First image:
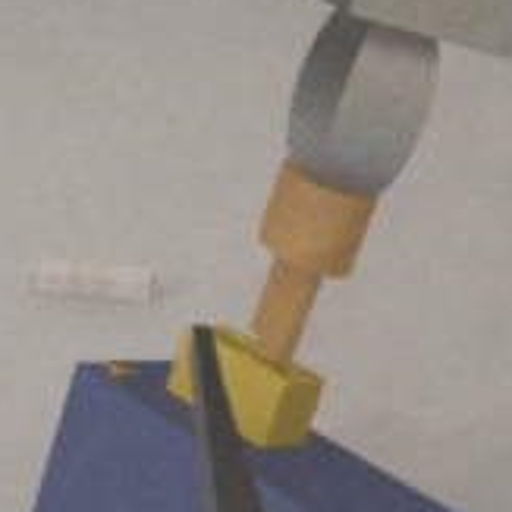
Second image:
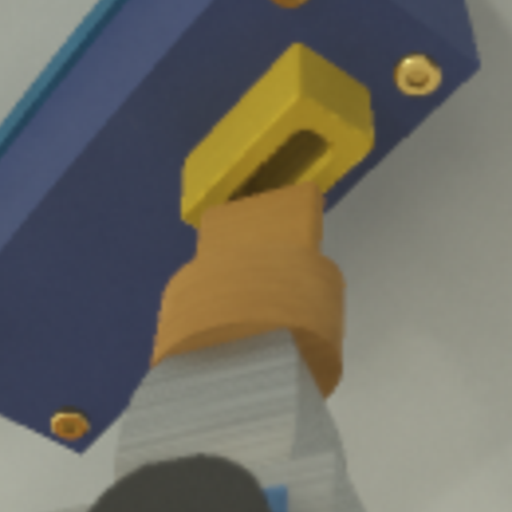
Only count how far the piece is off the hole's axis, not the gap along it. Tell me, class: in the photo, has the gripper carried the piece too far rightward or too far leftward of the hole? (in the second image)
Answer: It has carried it too far leftward.
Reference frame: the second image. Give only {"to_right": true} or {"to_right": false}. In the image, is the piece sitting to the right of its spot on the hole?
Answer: {"to_right": false}
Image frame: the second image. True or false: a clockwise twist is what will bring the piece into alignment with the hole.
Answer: False
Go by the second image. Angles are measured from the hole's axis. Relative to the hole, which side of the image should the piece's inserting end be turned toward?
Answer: Left
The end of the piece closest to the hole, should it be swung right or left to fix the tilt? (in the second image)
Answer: It should be swung left.
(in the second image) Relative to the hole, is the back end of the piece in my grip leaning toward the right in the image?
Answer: No
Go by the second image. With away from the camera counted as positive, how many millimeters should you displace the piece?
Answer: -2 mm
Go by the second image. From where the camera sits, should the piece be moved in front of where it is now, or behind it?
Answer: in front
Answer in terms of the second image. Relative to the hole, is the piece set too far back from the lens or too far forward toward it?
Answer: Too far back from the lens, 2 mm.
